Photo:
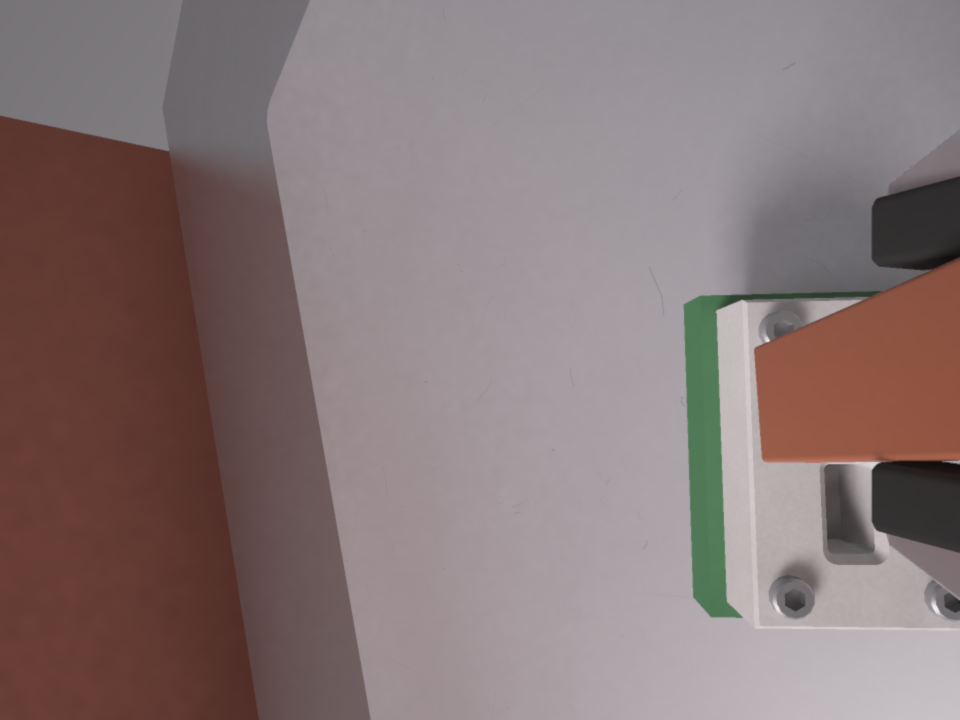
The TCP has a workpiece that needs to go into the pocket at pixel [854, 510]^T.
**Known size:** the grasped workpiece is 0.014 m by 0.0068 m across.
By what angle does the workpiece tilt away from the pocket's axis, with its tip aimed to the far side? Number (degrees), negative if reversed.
-1
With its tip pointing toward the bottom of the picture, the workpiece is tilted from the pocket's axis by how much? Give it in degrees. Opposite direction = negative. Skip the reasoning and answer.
7
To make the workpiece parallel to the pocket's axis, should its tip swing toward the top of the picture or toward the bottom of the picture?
Up
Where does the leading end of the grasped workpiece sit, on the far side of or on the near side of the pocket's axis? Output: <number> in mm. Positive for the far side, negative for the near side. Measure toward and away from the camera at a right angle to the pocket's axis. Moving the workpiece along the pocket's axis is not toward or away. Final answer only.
-26.3
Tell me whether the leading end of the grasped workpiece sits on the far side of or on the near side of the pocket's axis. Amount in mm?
Near side, 26.3 mm
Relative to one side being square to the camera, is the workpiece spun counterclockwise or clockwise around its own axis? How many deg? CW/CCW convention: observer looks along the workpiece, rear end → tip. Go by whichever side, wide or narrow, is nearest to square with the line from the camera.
Clockwise, 12°
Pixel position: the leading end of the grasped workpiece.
(784, 403)
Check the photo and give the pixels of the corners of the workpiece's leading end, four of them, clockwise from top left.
(752, 346), (807, 347), (818, 462), (760, 462)
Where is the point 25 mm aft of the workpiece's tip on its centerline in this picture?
(942, 370)
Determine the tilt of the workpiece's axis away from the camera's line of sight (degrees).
27°
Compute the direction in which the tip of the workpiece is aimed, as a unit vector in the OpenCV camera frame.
[0.01, 0.17, 0.99]
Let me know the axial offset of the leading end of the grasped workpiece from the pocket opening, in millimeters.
28.0 mm
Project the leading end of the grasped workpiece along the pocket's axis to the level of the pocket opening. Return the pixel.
(708, 401)
